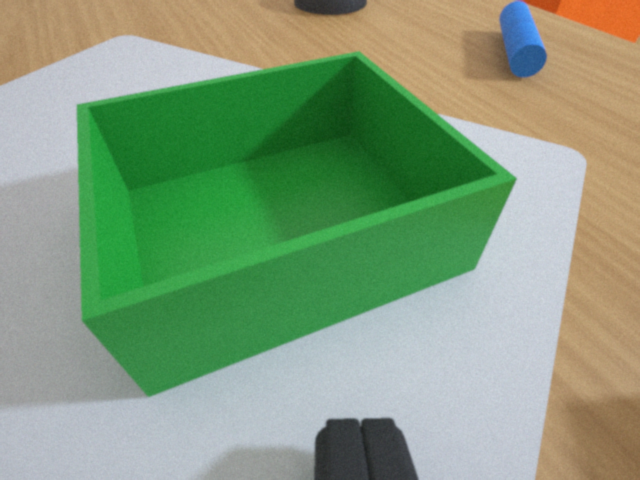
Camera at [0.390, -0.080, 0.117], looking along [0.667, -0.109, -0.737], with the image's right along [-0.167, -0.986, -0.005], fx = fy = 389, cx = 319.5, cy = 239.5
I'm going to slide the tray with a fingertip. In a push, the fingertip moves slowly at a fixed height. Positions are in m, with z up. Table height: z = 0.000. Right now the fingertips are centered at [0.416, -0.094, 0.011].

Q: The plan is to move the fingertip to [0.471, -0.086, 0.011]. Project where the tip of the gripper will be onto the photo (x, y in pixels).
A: [298, 275]

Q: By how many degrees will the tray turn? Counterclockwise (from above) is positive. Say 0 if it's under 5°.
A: 0
